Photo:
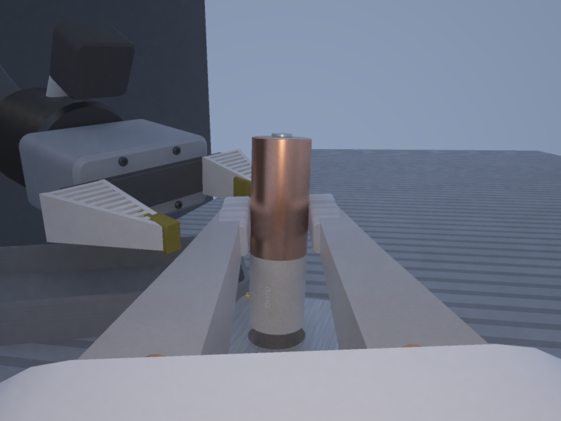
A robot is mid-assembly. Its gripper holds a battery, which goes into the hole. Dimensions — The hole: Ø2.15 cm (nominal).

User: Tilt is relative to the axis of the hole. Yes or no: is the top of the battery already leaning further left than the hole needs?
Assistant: no

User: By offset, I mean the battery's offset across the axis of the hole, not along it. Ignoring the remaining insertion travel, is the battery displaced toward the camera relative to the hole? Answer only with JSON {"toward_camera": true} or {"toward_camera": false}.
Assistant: {"toward_camera": false}
